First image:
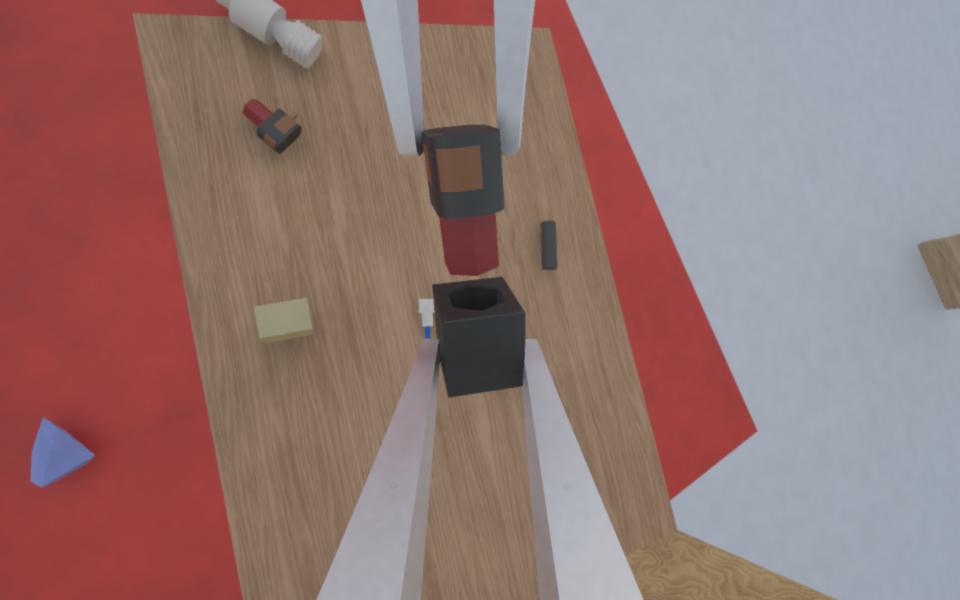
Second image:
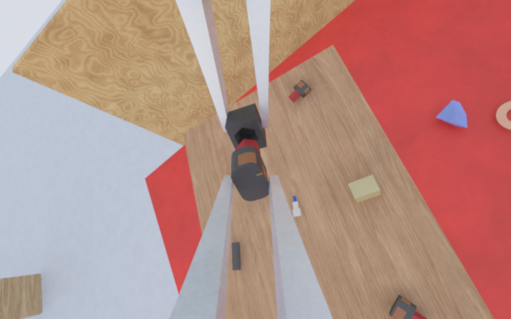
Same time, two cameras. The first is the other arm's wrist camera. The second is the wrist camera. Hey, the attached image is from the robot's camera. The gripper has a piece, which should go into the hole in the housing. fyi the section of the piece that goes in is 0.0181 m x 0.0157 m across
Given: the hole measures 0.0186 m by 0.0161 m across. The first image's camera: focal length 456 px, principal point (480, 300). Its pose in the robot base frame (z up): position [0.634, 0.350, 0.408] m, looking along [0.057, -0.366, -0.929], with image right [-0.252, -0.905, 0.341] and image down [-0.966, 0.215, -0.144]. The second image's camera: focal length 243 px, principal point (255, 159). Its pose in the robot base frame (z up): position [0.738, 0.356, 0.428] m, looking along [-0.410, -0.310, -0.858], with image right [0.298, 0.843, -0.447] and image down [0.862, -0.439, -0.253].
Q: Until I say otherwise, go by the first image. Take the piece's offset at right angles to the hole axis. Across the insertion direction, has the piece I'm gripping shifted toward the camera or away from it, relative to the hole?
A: It has shifted away from the camera.
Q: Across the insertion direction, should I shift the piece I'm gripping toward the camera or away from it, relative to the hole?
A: I should shift it toward the camera.
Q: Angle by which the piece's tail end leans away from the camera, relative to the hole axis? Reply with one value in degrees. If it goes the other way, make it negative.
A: 1
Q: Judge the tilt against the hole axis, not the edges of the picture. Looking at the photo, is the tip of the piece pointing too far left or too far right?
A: It's pointing too far right.
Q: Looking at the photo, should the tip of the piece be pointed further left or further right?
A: It should be pointed further left.
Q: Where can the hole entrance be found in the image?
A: (475, 296)
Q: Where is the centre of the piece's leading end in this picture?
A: (471, 266)
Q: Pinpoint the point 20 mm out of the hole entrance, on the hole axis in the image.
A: (473, 236)
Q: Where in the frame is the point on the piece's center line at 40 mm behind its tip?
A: (458, 132)
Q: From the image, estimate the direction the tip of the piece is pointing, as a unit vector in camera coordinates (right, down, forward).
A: [0.08, 0.90, 0.43]
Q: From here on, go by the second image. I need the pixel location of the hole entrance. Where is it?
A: (246, 137)
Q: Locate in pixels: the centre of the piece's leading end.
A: (248, 147)
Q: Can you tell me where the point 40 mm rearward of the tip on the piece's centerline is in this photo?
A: (250, 183)
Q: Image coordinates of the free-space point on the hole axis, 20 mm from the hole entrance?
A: (246, 152)
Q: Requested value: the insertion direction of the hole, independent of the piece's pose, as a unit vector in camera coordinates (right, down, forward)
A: [-0.01, -0.60, 0.80]
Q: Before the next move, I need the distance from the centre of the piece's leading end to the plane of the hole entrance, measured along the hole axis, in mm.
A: 9 mm
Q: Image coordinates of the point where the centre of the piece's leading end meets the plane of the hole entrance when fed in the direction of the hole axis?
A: (248, 141)
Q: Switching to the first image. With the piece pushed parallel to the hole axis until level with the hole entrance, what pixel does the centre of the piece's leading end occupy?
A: (472, 292)
